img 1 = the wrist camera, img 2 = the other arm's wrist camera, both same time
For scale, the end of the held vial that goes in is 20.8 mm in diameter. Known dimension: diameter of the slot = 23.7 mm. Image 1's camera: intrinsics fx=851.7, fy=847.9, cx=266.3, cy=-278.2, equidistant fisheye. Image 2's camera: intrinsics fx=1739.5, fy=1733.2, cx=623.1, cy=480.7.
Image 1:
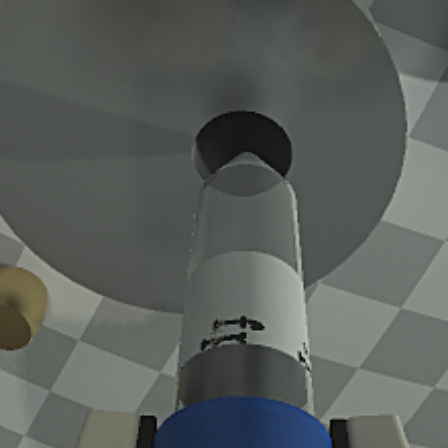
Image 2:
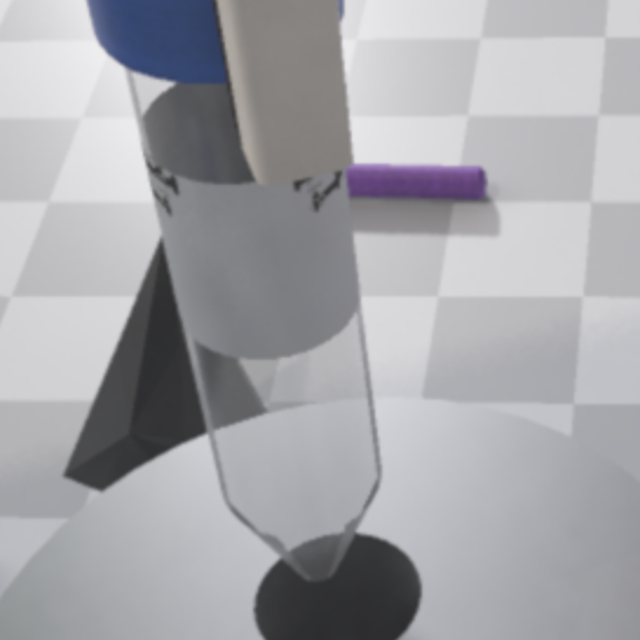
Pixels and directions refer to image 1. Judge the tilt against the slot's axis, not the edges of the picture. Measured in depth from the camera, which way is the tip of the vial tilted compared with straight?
Toward the camera
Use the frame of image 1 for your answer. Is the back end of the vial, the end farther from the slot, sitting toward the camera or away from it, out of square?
Away from it
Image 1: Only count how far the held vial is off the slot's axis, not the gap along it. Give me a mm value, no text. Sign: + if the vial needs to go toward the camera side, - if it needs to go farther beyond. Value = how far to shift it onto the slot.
-1
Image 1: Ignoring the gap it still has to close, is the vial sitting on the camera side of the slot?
Yes
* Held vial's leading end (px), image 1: (247, 161)
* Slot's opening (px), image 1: (242, 154)
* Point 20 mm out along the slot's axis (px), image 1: (241, 193)
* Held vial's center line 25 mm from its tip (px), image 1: (246, 220)
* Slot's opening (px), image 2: (337, 597)
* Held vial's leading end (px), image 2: (317, 566)
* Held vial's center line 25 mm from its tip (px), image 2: (295, 443)
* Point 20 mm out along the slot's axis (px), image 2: (313, 507)
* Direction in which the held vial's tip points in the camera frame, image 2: [-0.02, 0.67, 0.74]
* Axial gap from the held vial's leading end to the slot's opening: 7 mm
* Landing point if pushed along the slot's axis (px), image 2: (325, 595)
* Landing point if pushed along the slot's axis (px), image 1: (247, 149)
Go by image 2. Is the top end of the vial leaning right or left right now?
Right
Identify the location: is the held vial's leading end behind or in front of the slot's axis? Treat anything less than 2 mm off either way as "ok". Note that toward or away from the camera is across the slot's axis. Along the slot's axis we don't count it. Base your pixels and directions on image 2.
ok
